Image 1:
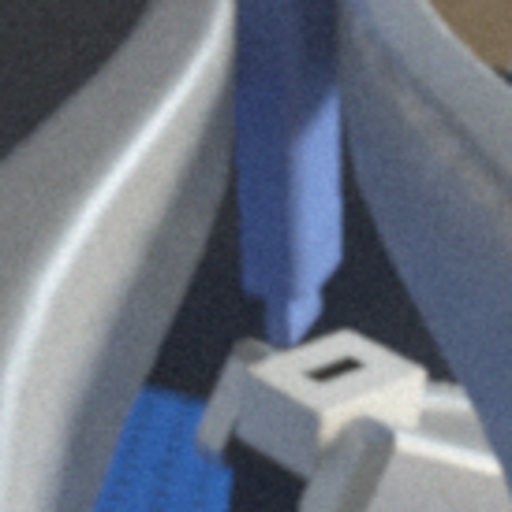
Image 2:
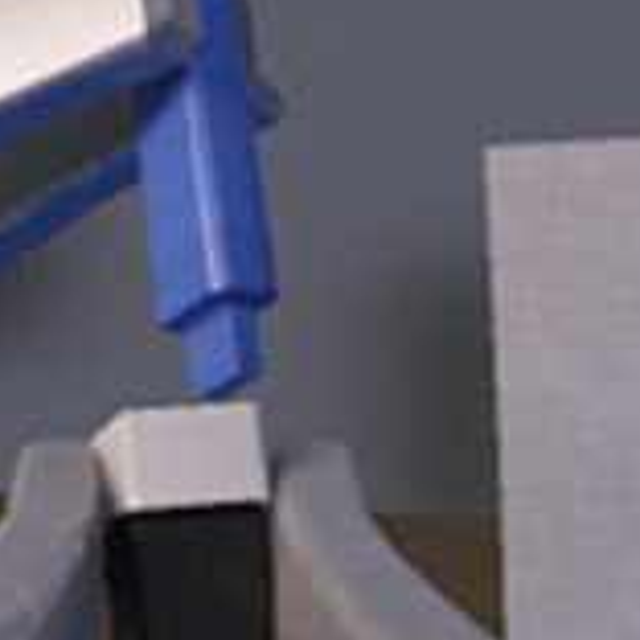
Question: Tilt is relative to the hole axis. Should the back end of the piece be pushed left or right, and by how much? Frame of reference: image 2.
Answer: Right, 2°

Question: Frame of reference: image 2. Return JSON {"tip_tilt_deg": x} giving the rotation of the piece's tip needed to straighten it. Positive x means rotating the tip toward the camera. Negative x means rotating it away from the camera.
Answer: {"tip_tilt_deg": -10}

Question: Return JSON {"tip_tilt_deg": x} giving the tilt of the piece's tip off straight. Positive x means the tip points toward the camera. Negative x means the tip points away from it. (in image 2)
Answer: {"tip_tilt_deg": 10}

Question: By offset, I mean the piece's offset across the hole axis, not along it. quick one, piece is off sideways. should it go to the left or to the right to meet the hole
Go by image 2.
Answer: to the left

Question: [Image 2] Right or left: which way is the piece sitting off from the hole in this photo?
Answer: right

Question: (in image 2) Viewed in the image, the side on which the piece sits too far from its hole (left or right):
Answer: Right

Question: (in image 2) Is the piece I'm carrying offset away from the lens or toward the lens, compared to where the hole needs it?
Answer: It's offset away from the lens.
